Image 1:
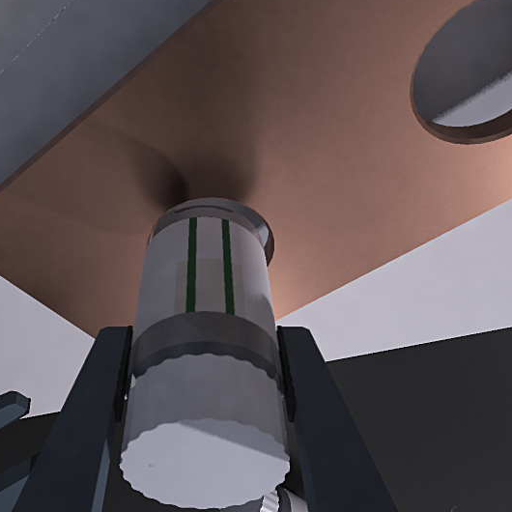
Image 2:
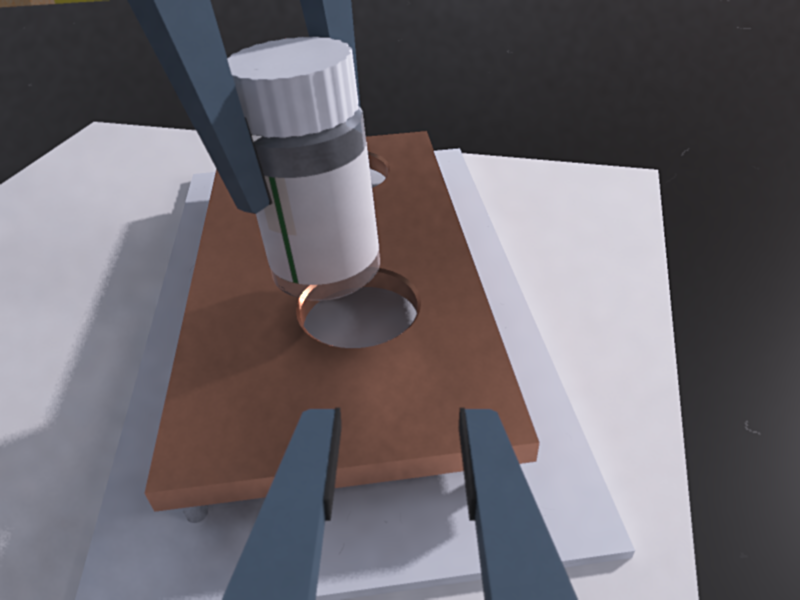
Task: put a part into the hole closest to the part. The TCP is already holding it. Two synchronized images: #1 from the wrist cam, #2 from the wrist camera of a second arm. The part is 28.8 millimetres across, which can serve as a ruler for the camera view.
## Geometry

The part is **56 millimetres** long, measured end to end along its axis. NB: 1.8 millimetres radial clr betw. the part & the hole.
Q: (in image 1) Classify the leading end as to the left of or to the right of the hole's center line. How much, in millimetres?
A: 1.7 mm left

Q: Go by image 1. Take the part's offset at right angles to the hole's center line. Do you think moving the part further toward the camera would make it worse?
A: Yes

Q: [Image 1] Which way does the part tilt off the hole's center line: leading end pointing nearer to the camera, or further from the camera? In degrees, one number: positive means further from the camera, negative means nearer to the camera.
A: +2.5

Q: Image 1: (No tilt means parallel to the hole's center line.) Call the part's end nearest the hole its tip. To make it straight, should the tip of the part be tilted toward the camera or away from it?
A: The tip should be tilted 2.5° toward the camera.

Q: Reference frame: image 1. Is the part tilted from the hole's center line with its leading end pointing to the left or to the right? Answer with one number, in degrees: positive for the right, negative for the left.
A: -0.1

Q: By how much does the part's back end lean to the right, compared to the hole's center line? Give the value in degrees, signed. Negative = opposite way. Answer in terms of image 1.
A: +0.1
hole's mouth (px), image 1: (211, 249)
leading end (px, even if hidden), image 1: (204, 249)
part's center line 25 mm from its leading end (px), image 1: (204, 323)
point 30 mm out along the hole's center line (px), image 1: (212, 336)
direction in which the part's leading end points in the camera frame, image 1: [0.00, -0.60, 0.80]
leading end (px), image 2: (327, 271)
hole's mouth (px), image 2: (358, 304)
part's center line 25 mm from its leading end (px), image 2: (311, 188)
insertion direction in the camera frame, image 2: [0.04, 0.76, 0.64]
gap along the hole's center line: 9.3 mm
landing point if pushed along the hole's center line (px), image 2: (331, 298)
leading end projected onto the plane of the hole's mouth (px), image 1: (204, 225)

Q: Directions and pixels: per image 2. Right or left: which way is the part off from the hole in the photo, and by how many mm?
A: Left, 7.3 mm

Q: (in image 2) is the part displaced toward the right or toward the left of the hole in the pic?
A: toward the left
